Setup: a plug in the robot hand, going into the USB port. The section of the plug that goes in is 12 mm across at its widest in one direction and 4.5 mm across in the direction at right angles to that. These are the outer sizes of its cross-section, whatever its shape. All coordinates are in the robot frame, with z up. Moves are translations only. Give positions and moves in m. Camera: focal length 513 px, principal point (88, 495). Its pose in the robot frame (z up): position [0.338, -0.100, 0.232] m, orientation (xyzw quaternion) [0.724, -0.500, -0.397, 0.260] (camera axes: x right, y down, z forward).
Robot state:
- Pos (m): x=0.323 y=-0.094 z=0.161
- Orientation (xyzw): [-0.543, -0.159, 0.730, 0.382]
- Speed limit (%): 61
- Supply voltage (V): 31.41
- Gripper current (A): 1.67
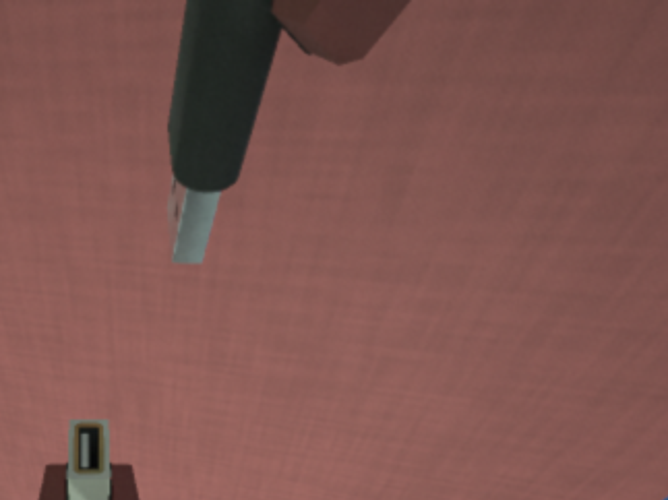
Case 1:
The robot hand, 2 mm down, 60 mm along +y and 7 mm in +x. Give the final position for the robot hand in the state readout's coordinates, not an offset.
x=0.330 y=-0.034 z=0.159
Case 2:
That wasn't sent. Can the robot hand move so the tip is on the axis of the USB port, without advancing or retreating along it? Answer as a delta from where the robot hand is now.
x=-0.003 y=0.012 z=0.007
